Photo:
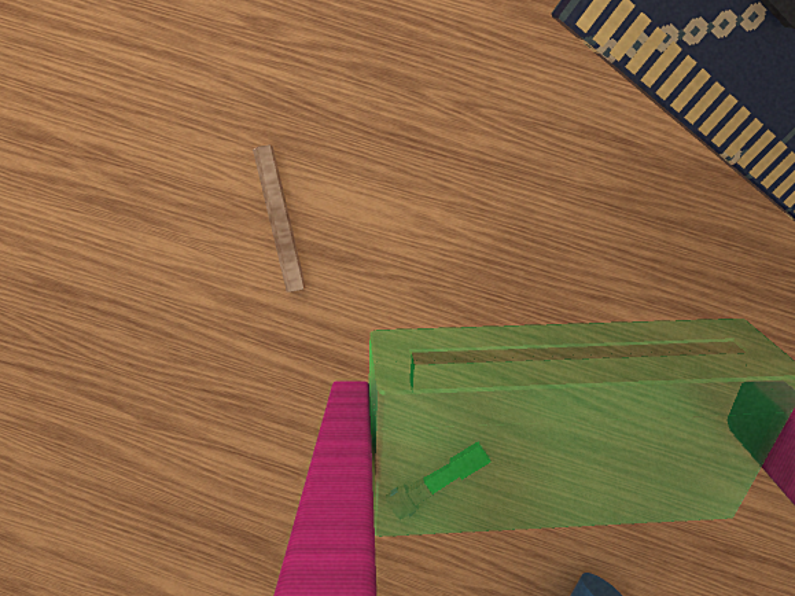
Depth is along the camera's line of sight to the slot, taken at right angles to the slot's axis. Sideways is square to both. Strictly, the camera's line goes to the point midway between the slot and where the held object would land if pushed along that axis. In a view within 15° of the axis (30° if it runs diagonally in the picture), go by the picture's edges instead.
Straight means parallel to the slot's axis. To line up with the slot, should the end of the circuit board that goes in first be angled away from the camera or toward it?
away
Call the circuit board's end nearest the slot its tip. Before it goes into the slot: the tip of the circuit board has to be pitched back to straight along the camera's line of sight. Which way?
Away from the lens
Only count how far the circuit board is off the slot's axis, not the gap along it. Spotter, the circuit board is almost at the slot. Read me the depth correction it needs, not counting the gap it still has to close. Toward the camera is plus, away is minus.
-12.4 mm
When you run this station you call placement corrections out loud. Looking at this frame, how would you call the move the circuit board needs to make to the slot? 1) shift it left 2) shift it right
1
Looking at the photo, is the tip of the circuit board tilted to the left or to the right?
To the left.
